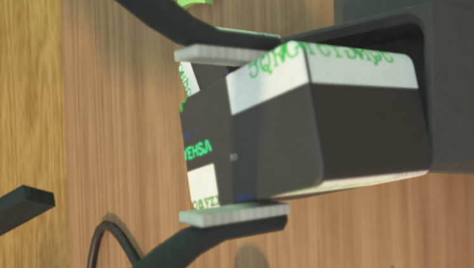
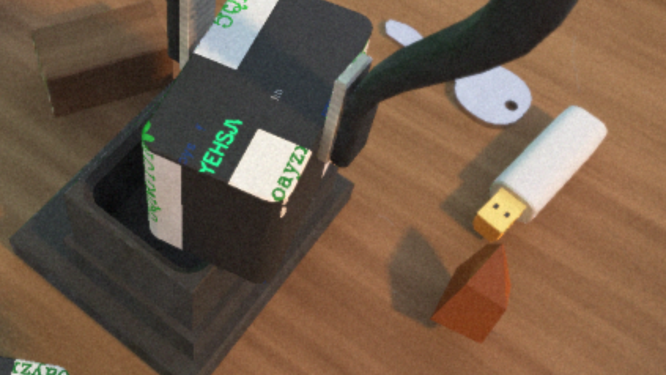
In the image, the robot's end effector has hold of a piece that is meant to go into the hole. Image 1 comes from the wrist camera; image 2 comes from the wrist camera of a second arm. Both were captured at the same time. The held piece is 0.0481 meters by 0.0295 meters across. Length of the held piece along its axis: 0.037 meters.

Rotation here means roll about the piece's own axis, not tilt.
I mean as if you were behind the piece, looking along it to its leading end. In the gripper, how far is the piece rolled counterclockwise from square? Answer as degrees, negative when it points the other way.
+12
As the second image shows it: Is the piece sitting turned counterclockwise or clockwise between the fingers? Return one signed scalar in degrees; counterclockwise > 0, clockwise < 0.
+12
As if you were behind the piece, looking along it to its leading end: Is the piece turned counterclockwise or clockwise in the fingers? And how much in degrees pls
12° counterclockwise
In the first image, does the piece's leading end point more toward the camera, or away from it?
away
